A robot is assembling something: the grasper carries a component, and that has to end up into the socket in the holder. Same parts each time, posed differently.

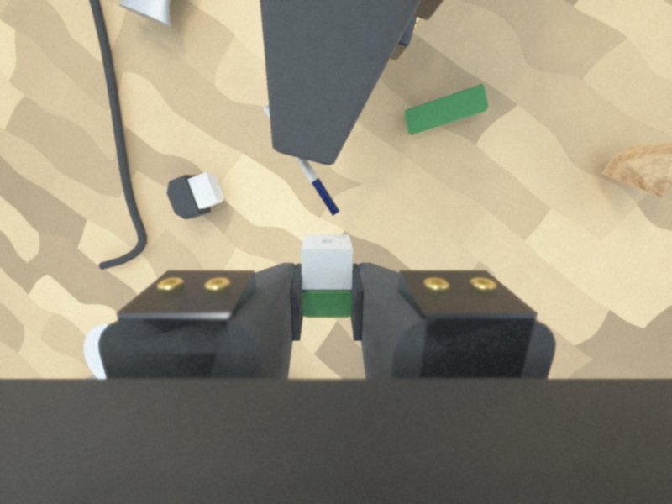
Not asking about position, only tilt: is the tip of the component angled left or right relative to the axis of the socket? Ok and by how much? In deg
33° right
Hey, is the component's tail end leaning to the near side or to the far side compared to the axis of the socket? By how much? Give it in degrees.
9° to the far side
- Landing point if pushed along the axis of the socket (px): [336, 242]

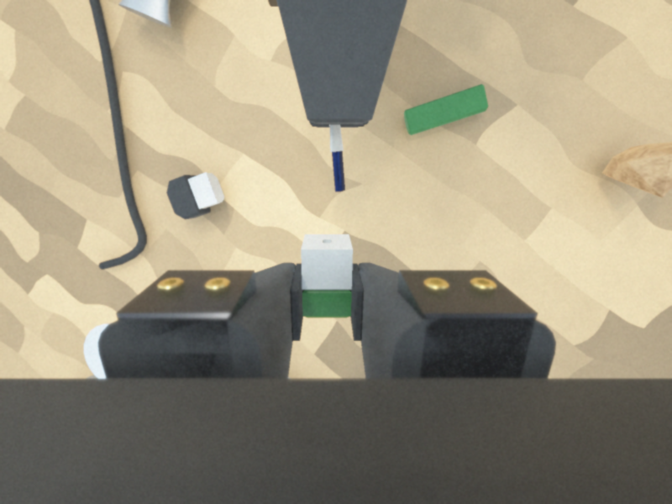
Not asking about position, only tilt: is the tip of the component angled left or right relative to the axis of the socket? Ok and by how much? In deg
5° right
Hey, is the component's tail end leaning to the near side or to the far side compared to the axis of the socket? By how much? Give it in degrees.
0°
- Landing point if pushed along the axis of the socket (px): [339, 239]

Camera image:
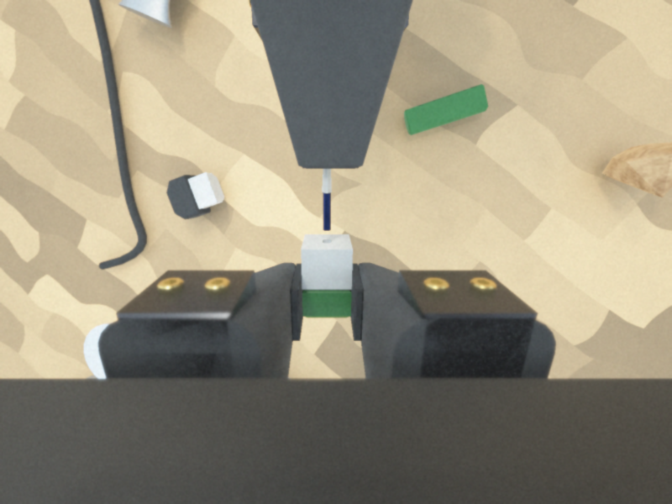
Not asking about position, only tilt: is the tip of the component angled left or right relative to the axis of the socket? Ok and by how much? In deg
0°
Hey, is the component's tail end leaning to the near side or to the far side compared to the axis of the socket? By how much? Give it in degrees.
0°
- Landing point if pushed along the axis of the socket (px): [326, 241]
